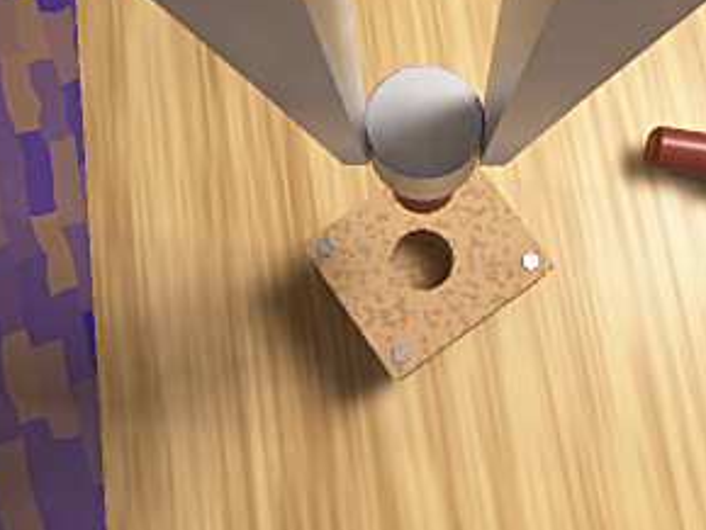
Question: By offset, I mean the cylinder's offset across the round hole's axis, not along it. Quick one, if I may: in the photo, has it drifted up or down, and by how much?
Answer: Up, 9 mm
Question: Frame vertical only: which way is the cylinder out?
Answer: Toward the top
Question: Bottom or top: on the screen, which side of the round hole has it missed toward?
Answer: top
